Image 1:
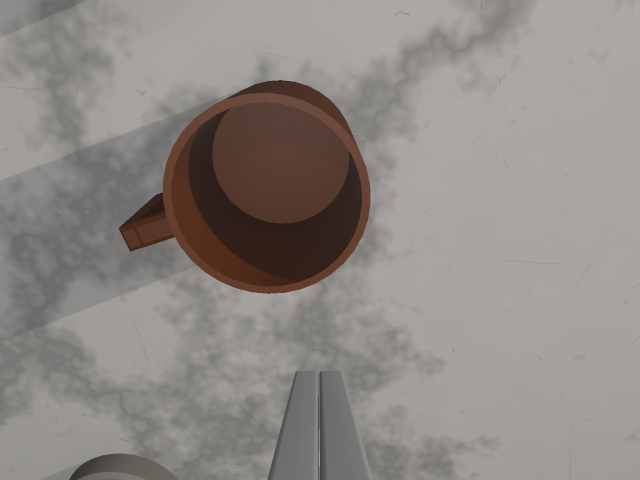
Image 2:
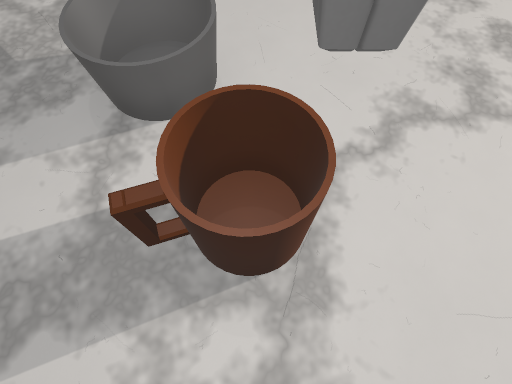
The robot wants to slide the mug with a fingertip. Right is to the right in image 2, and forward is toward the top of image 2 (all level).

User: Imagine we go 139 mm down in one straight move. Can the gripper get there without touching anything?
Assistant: No.
